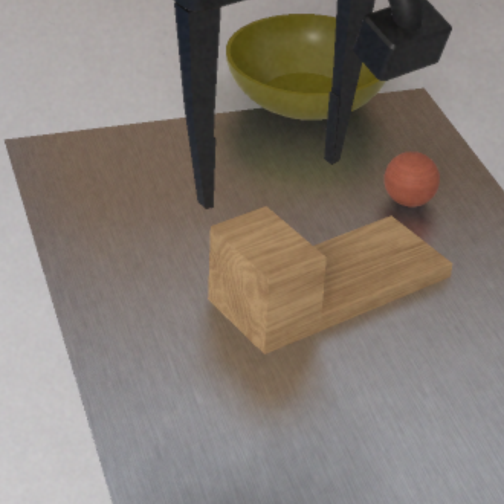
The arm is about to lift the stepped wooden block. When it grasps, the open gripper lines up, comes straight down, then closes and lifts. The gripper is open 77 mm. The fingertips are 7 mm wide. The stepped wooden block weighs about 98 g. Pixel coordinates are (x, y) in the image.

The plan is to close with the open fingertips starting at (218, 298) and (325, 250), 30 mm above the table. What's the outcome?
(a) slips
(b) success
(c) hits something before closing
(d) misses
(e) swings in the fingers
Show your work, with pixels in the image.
Way in: clear.
The fingers overlap it by 21 mm from their tips.
Width at the pads: 37 mm
Once gripped, the pads press on it head-on.
Weight: about 98 g
Center of mass: (296, 276), 20 mm horizontally from the middle of where it's gripped
The pads can hold that.
Answer: b
